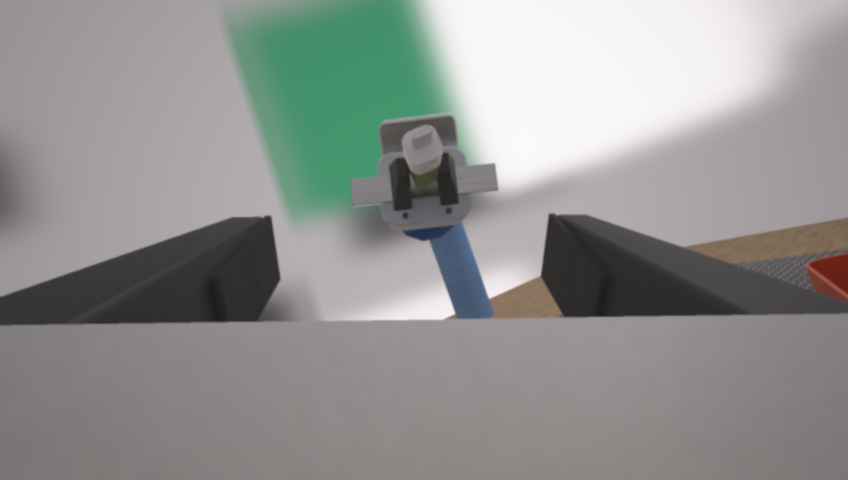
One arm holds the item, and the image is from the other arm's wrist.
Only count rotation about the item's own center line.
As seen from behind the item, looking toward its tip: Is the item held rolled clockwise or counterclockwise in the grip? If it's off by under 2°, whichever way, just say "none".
Clockwise
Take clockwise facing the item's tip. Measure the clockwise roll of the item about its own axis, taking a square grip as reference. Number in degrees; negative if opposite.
-17
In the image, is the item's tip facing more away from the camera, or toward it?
Toward
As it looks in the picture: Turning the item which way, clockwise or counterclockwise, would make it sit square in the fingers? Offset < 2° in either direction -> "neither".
Clockwise
